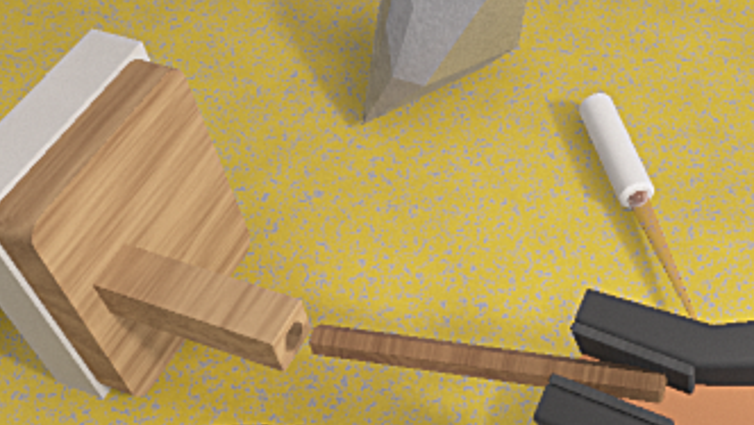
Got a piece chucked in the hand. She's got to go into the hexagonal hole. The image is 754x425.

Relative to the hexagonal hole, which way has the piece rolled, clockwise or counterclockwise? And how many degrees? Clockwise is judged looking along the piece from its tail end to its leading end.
Can't tell exactly from this view: somewhere between 6 degrees counterclockwise and 40 degrees counterclockwise. I'd look again from closer, or from another side.
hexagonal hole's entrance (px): (293, 336)
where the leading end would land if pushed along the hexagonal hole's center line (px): (295, 332)
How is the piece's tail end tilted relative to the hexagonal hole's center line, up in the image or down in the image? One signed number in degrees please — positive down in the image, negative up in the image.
-9
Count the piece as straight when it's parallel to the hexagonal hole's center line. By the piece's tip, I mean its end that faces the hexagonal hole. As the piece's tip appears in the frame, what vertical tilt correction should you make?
Tip tilted up
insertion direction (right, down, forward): [-0.93, -0.26, 0.25]
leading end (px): (316, 339)
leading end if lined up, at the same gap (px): (314, 343)
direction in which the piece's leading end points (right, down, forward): [-0.96, -0.10, 0.25]
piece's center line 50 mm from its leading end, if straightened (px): (506, 401)
